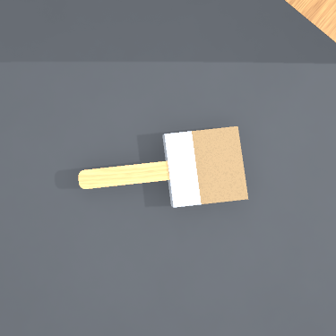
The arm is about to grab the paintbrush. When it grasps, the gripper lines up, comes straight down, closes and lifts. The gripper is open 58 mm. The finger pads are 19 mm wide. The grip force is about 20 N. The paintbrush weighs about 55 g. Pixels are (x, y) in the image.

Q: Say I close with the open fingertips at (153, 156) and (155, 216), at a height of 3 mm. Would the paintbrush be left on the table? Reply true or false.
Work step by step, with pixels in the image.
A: Way in: clear.
The fingers overlap it by 9 mm from their tips.
Width at the pads: 21 mm
Once gripped, the pads press on it head-on.
Weight: about 55 g
Center of mass: (179, 169), 24 mm horizontally from the middle of where it's gripped
The pads can hold that.
Answer: false
